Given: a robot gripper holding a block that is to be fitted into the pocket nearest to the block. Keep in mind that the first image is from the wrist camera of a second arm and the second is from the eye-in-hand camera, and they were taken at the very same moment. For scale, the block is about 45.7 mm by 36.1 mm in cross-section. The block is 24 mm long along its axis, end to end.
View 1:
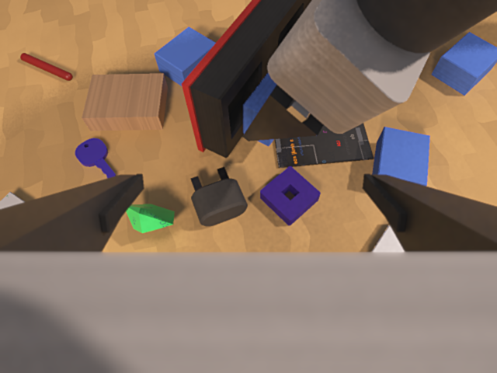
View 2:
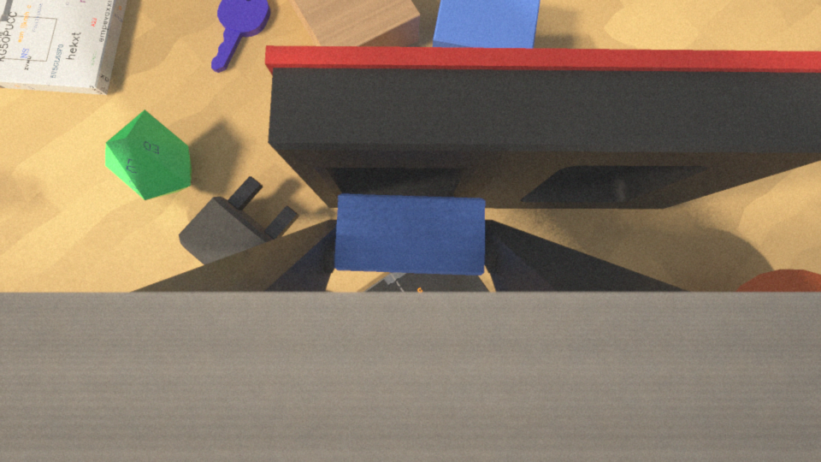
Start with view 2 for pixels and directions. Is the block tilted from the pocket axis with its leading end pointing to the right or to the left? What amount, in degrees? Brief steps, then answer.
Leading end at (411, 206)
20 mm back along its center line: (409, 261)
If it were straight, that would be at (411, 261)
The difference has a component of 1.8 px to the left
At about 2.82 px/mm, that's 1.8 / 2.82 = 0.6 mm
Its rear end leans asin(0.6 / 20) = 2° that way, so its leading end points to the right
Answer: 2 degrees right
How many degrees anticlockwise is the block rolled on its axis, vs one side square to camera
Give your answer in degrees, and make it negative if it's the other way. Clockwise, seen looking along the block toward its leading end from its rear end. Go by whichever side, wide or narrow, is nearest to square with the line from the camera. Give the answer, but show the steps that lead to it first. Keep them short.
Across its leading end, its midline runs from (350, 204) to (472, 208)
Square to the camera, that would run from (350, 204) to (472, 208)
So it's rolled about 0°
Answer: 0
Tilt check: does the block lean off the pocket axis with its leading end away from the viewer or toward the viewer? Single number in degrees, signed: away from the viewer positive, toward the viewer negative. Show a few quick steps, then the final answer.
If it were straight, the block would be seen about 77° from end-on
It's seen about 79° from end-on
Its rear end leans 79 - 77 = 2° away from the viewer, so its leading end points toward the viewer
Answer: -2
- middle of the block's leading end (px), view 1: (258, 99)
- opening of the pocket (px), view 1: (246, 101)
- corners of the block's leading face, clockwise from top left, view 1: (273, 64), (271, 94), (243, 132), (243, 104)
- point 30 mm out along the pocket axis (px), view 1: (280, 115)
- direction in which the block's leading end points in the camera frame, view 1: [-0.86, -0.47, 0.21]
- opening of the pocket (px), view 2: (396, 186)
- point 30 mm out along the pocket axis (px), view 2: (396, 268)
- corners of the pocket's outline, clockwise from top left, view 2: (322, 169), (468, 170), (453, 199), (342, 198)
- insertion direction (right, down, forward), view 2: [0.00, -0.99, 0.16]
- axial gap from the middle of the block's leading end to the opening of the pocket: 7.6 mm
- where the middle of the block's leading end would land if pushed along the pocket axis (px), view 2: (411, 185)
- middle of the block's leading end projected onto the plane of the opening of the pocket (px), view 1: (249, 95)
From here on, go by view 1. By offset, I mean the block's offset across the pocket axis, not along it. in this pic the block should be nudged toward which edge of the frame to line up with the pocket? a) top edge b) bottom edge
b
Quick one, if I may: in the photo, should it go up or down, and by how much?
Down, 4.9 mm
